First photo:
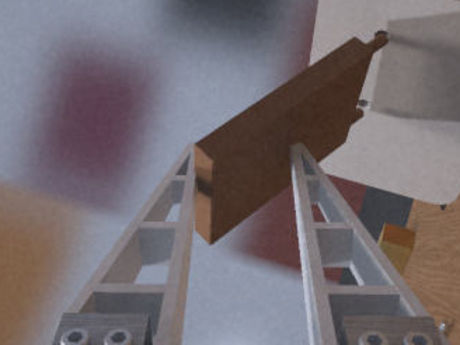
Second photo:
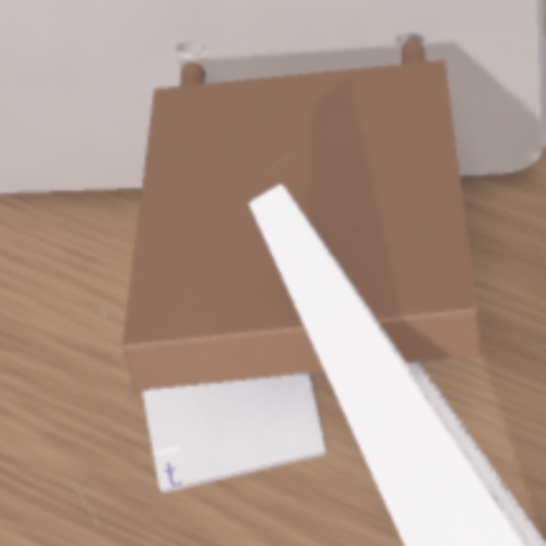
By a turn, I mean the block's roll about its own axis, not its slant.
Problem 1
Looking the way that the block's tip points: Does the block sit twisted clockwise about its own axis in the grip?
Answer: Yes

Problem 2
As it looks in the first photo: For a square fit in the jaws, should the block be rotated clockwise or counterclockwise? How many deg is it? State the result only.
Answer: Counterclockwise, 5 deg
